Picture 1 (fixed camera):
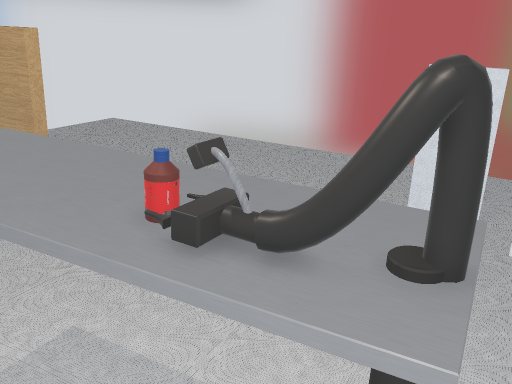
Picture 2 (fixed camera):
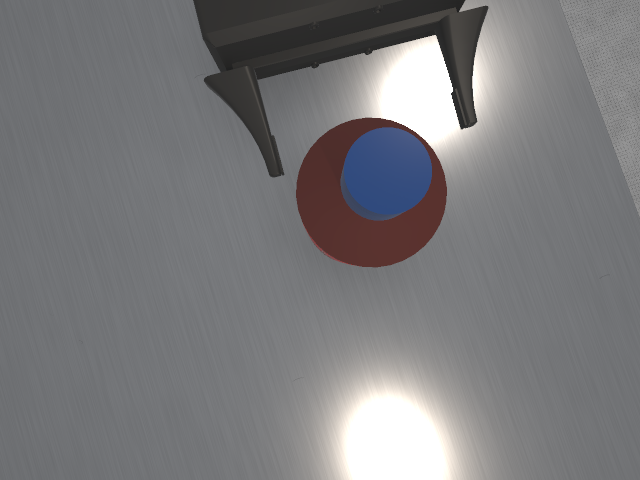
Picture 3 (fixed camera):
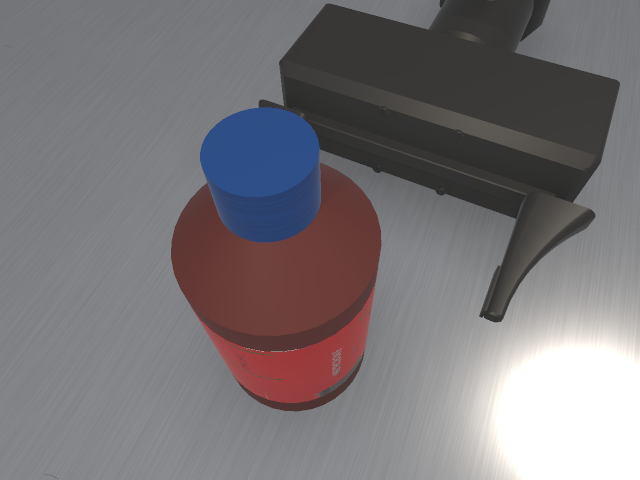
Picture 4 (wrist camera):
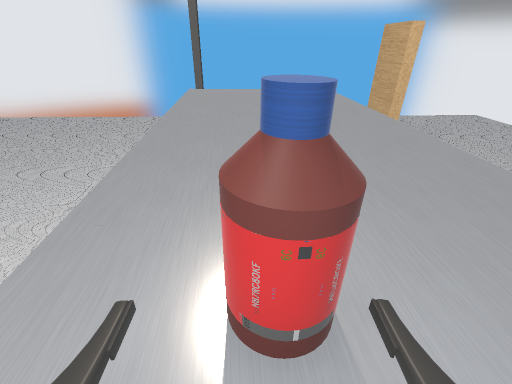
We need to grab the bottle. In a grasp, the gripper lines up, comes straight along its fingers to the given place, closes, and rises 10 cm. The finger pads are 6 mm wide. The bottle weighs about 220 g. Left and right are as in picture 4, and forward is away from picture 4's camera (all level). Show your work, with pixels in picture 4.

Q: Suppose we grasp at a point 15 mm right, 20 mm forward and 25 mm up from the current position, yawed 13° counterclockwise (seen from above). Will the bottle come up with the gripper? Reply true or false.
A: Open fingertips: [170, 248] and [383, 217]
Their height above the table: 63 mm
Way in: clear.
The fingers overlap it by 23 mm from their tips.
Width at the pads: 59 mm
Once gripped, the pads press on it about 20° from head-on.
Weight: about 220 g
Center of mass: [285, 237]
The pads can hold that.
Answer: true
